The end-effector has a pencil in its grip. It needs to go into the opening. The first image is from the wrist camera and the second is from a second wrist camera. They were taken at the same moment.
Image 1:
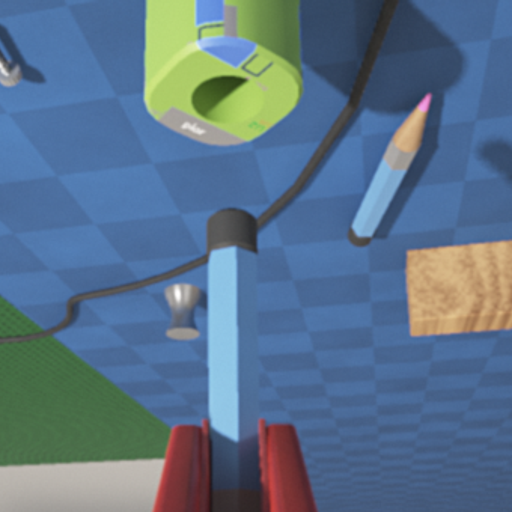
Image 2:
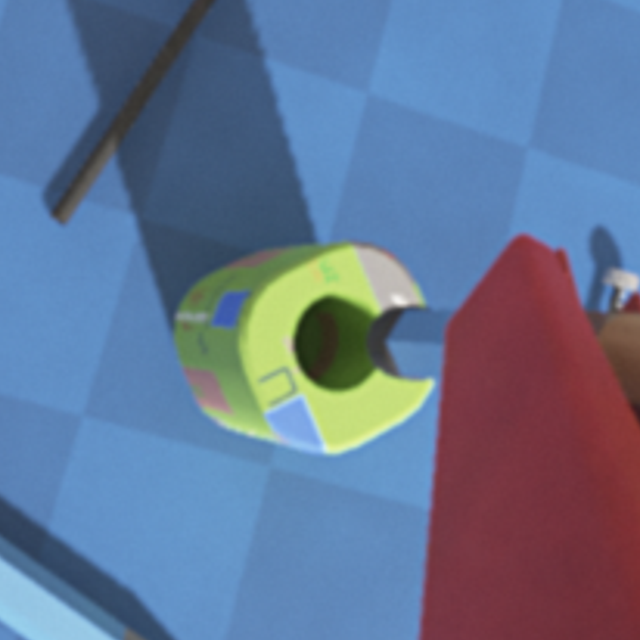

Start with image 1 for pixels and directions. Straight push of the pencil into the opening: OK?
Yes. It's lined up and straight, so slide it straight in.
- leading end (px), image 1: (231, 218)
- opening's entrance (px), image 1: (227, 100)
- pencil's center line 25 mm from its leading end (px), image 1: (233, 331)
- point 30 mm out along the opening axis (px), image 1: (228, 224)
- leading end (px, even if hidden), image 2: (398, 342)
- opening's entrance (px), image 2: (338, 342)
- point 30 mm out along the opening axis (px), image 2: (405, 347)
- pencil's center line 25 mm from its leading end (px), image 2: (466, 346)
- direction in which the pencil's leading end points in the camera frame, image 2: [-0.32, 0.22, 0.92]
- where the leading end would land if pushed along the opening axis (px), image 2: (336, 337)
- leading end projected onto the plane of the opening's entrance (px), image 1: (230, 101)
